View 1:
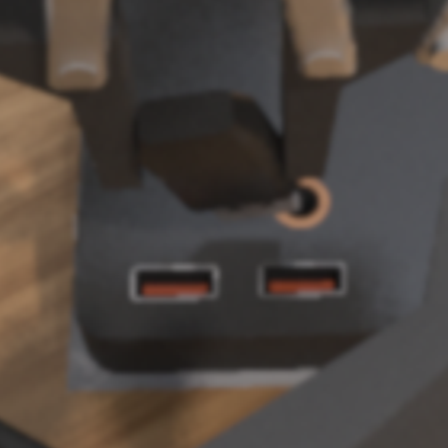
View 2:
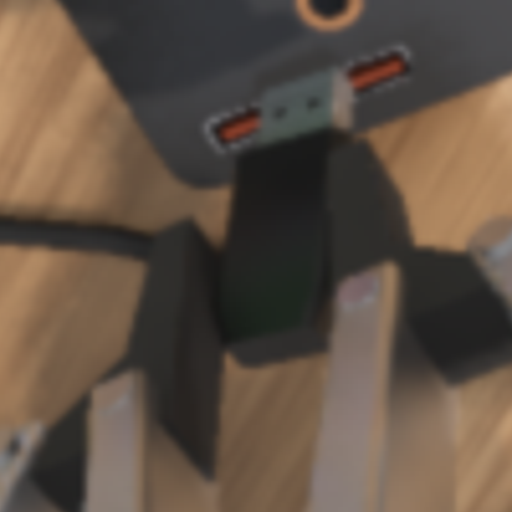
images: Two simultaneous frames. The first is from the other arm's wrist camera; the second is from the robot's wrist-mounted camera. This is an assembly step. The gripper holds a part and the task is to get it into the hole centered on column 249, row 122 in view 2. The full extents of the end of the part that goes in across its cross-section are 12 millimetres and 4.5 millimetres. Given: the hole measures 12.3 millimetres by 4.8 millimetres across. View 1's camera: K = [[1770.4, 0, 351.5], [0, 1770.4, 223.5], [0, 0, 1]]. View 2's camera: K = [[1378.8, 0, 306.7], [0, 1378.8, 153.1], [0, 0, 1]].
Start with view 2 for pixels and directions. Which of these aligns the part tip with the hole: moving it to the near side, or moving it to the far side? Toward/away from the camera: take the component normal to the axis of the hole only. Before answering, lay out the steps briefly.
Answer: View 2: leading end at (308, 88), hole at (249, 122)
View 1: leading end at (259, 202), hole at (174, 282)
Let g be the gap along the axis, d the offset away from view 2's camera, and s the offset to the right in view 2
s ≈ 8.1 mm
In view 2 it looks -5.6 mm out along the axis: 0.55 g + 0.84 d - 0.03 s = -5.6
In view 1 it looks 9.0 mm out along the axis: 0.44 g - 0.66 d - 0.6 s = 9.0
Solving: g = 11.1 mm, d = -13.6 mm
So: far side
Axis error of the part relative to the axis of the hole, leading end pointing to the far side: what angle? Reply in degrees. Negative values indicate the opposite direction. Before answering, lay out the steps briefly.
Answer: If it were straight, the part would be seen about 31° from end-on
It's seen about 47° from end-on
Its rear end leans 47 - 31 = 16° to the far side, so its leading end points to the near side
So: -16
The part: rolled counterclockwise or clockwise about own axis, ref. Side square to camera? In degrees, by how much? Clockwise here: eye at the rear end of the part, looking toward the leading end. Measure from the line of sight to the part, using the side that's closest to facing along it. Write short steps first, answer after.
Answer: Across its leading end, its midline runs from (271, 100) to (346, 76)
Square to the camera, that would run from (265, 83) to (351, 93)
So it's rolled about 34° counterclockwise
So: counterclockwise, 34°
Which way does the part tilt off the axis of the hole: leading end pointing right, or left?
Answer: right
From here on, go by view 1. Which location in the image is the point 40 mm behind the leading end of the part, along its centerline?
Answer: (189, 121)
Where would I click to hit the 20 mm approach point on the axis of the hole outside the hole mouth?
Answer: (161, 222)
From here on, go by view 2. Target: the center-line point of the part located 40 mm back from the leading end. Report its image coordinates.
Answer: (278, 333)
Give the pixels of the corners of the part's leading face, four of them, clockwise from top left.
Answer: (262, 90), (338, 65), (354, 86), (279, 110)
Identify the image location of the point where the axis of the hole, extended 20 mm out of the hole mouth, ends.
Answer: (241, 201)
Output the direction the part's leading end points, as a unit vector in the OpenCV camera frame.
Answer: [0.09, -0.76, 0.64]
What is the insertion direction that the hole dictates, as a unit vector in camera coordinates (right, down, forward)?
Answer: [0.02, -0.56, 0.83]
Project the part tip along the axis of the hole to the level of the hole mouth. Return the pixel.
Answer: (309, 48)
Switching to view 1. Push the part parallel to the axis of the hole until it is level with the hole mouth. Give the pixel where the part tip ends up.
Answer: (263, 236)
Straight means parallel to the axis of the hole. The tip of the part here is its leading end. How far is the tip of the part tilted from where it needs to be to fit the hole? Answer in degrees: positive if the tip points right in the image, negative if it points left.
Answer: +12°
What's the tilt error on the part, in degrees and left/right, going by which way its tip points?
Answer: 12° right
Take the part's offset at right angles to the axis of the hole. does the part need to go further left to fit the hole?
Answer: yes
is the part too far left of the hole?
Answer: no
